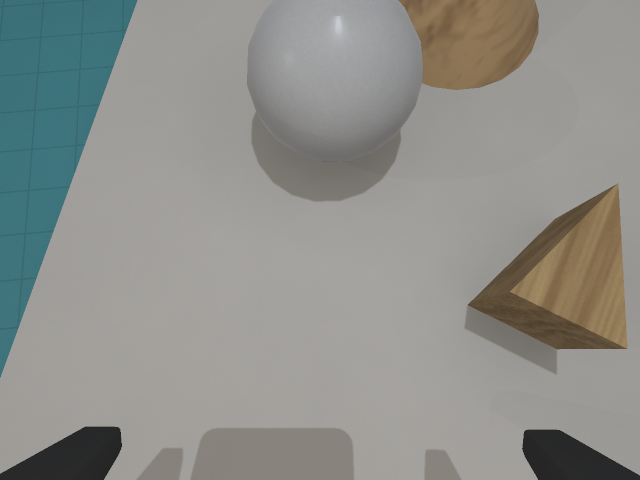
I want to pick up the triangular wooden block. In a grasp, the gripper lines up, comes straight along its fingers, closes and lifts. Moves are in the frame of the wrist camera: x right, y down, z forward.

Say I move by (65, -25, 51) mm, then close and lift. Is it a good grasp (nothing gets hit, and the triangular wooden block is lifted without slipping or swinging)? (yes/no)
yes

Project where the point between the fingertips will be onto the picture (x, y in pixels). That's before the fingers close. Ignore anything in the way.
(538, 277)

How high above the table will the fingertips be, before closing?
20 mm

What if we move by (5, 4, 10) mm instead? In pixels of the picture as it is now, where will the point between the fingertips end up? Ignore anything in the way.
(346, 439)

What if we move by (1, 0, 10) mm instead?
(328, 416)
